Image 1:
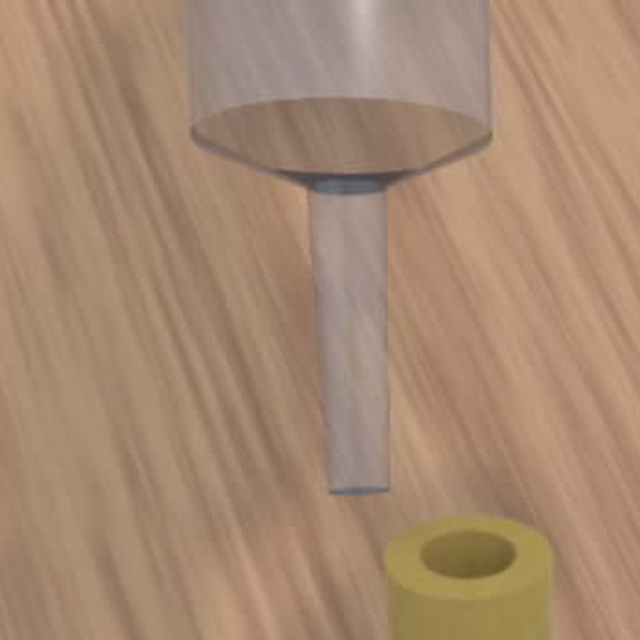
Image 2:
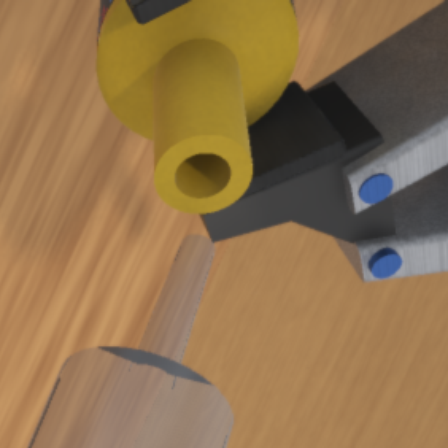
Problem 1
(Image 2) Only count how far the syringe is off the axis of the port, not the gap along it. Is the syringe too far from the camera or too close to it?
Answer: Too far from the camera, by 7.8 mm.

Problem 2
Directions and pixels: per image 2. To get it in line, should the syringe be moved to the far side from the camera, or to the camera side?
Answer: To the camera side, 7.8 mm.

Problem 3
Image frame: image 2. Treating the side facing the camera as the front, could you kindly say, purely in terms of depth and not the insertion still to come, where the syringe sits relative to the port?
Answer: Behind it

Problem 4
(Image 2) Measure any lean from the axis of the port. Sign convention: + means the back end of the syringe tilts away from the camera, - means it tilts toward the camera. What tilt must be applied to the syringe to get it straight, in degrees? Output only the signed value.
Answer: -4

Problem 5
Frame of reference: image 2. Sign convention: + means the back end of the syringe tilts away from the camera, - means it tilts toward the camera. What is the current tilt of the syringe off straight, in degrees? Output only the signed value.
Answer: +4

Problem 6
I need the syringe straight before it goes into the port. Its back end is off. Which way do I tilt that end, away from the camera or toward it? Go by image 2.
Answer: Toward the camera.

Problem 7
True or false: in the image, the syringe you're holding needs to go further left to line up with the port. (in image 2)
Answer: False

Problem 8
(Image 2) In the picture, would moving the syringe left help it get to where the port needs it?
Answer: No

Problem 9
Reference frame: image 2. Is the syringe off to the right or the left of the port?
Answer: It's off to the left.

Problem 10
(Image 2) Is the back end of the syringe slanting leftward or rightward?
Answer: It slants leftward.
